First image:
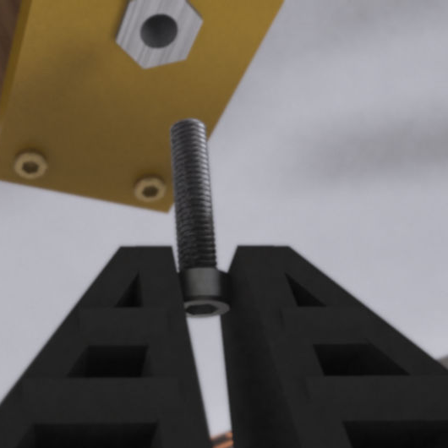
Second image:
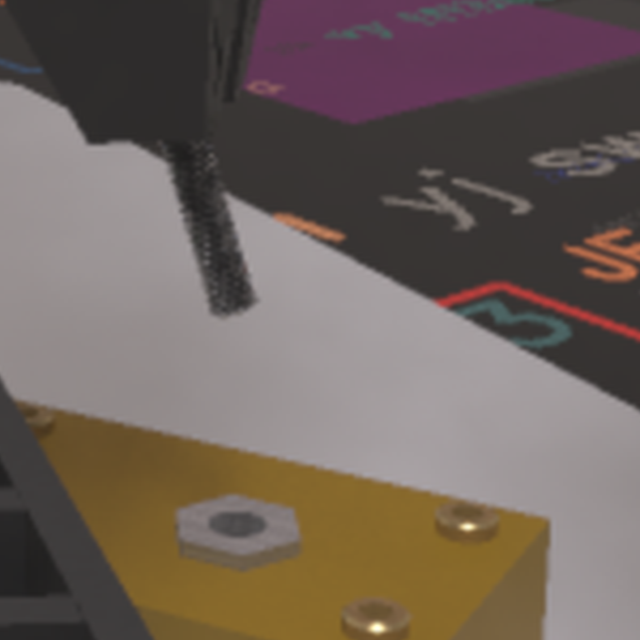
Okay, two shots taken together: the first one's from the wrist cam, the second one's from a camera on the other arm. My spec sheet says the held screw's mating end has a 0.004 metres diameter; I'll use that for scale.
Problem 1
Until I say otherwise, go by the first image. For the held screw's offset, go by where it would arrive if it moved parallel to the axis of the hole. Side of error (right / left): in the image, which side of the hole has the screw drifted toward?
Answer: Right
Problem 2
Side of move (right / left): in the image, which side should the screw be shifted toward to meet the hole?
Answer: Left
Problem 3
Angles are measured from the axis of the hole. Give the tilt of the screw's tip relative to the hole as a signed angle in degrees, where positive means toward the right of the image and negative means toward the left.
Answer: +6°
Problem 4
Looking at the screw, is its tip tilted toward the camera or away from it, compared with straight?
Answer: toward
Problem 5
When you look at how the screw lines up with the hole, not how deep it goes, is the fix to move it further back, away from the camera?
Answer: No
